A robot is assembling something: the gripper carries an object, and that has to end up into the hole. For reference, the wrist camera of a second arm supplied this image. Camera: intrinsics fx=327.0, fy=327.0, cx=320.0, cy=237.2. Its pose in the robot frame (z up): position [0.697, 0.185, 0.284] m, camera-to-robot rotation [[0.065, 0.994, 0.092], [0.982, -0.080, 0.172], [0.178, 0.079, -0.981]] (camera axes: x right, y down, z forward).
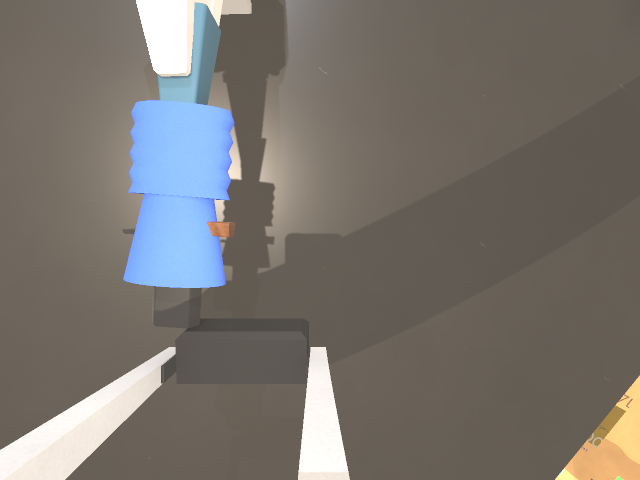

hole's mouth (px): (236, 327)
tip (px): (173, 325)
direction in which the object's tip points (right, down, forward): [-0.07, 1.00, 0.06]
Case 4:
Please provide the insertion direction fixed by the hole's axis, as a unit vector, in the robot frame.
[1.00, -0.07, 0.01]
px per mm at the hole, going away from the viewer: 0.9
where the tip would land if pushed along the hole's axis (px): (173, 328)
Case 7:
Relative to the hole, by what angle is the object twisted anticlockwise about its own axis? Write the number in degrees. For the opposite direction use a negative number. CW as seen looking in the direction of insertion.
0
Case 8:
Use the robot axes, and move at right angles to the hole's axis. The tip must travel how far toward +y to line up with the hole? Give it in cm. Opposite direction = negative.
+2.22
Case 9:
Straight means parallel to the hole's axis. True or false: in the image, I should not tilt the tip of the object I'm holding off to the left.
True
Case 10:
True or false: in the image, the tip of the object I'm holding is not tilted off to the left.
False
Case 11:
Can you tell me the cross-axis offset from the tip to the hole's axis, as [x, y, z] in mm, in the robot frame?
[1.5, 22.2, 2.7]
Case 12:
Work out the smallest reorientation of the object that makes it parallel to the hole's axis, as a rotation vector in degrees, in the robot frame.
[0, 0, 4]
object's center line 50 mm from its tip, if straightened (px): (168, 185)
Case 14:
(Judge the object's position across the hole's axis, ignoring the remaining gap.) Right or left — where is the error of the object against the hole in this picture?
Left
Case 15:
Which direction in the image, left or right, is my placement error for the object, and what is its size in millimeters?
Left, 21.5 mm
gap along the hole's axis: 0.10 cm
